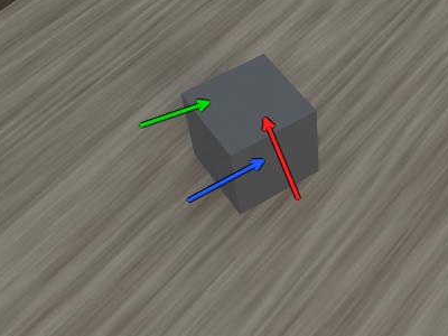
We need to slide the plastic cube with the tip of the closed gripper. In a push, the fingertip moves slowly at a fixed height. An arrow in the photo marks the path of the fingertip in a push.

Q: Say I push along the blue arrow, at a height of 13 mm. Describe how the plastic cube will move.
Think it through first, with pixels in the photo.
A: The push goes from (189, 200) to (262, 160).
In the photo, it goes mostly right.
The center of mass is at (252, 133). Projected to the push's height, it's at (253, 144).
The push's line passes below the center of mass.
Pushing right, below the center of mass, turns it counterclockwise.
Answer: It slides, and turns counterclockwise by about 35° (seen from above).
